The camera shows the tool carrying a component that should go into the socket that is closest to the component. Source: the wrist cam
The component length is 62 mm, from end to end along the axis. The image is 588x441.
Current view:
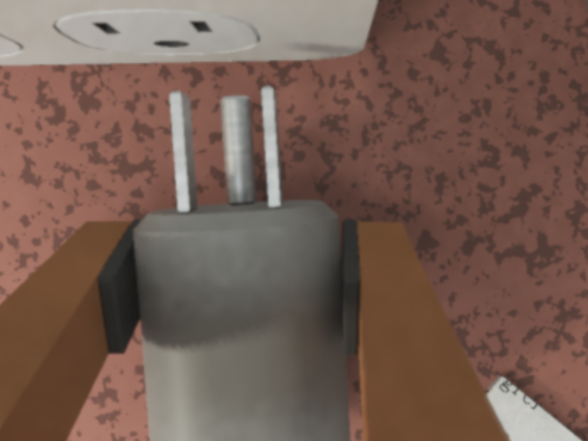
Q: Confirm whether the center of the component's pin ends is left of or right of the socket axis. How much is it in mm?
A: 9.3 mm right
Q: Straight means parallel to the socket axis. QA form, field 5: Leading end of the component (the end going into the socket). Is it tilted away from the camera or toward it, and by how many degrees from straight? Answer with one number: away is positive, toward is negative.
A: -2°
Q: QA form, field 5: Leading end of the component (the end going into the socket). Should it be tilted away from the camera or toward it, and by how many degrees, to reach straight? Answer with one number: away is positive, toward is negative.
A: 2°
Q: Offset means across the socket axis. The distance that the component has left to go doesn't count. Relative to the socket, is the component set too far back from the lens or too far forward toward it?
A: Too far back from the lens, 3.4 mm.
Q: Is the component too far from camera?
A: Yes
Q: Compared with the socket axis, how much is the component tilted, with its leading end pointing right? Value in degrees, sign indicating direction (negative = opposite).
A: -2
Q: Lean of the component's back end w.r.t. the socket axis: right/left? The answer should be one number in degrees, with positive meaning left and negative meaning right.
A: -2
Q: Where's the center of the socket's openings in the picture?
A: [162, 35]
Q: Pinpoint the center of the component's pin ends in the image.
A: [229, 93]
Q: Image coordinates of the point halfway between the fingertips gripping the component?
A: [247, 253]
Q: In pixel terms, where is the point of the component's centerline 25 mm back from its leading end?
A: [240, 259]
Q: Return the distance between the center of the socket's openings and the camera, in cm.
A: 10.8 cm
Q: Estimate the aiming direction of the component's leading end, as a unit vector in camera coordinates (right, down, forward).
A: [-0.05, -1.00, -0.08]
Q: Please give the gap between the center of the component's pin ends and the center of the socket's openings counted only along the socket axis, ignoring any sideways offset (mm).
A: 7.7
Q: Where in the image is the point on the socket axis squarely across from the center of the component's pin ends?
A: [164, 90]
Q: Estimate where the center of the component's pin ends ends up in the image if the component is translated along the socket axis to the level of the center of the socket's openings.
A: [228, 41]
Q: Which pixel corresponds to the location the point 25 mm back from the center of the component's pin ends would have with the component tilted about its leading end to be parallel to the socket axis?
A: [234, 260]
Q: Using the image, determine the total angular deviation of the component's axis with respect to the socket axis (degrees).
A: 3
